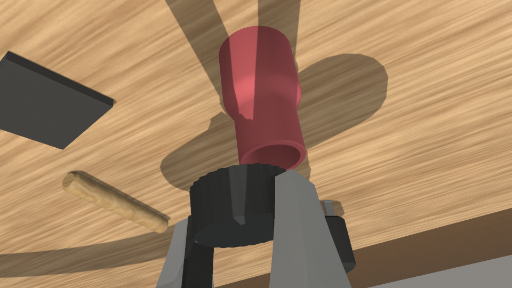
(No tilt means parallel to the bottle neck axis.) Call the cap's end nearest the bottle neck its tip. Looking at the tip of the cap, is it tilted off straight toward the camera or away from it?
Toward
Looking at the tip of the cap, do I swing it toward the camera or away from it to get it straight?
Away
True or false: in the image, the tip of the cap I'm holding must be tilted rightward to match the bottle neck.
True
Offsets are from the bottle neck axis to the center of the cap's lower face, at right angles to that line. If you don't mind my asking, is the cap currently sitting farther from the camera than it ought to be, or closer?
closer
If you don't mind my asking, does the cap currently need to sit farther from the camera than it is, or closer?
farther
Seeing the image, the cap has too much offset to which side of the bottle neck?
The left
